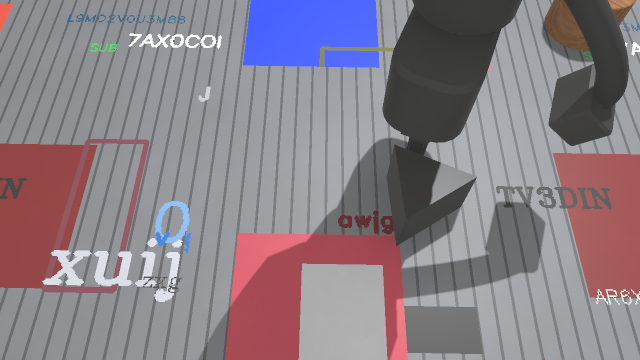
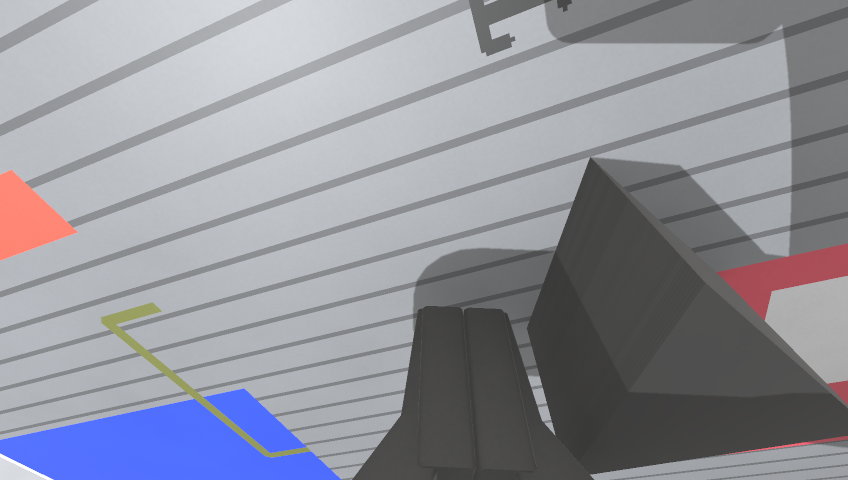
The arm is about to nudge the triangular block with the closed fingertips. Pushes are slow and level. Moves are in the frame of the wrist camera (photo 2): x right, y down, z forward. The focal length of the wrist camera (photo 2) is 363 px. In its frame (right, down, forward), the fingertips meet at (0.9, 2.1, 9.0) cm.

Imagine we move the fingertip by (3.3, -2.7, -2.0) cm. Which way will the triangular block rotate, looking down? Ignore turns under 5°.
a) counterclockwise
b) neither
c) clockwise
c
